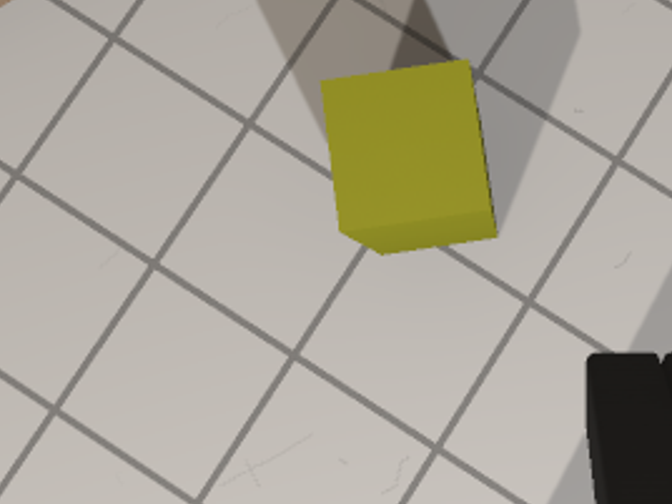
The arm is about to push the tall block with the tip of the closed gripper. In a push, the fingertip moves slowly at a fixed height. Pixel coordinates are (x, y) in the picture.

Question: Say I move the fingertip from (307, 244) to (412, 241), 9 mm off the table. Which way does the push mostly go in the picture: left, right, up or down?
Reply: right

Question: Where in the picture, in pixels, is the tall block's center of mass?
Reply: (420, 168)

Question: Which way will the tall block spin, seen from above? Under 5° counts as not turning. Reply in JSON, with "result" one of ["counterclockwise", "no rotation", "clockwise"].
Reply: {"result": "counterclockwise"}
